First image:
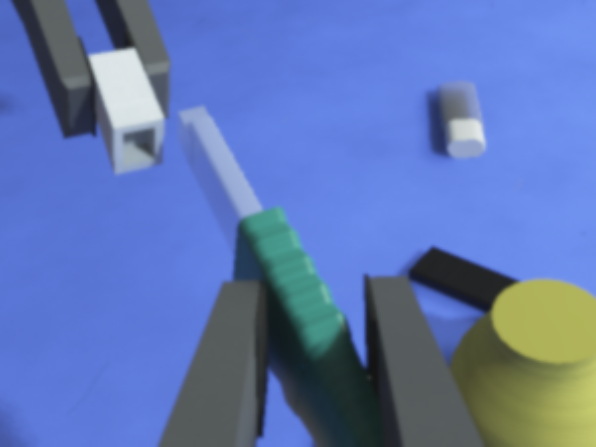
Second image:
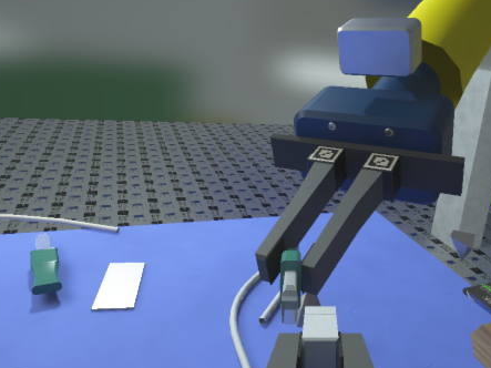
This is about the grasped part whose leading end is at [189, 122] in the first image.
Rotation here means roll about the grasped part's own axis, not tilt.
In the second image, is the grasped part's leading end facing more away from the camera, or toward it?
Toward
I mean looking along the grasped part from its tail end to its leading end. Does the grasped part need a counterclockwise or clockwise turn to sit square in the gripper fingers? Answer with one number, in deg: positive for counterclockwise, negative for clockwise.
+8
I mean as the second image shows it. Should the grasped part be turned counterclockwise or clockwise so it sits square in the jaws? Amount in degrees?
Clockwise, 8°
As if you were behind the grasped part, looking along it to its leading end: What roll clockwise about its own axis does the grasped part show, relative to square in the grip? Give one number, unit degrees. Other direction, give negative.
+8
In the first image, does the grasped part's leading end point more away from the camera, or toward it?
Away
